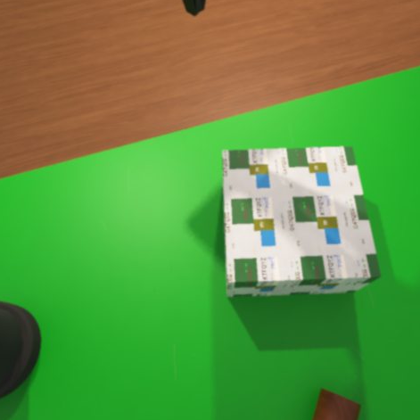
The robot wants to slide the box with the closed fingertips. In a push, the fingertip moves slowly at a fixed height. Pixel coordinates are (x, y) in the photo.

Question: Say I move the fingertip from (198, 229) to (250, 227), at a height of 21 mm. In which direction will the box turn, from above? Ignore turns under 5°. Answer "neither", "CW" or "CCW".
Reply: neither
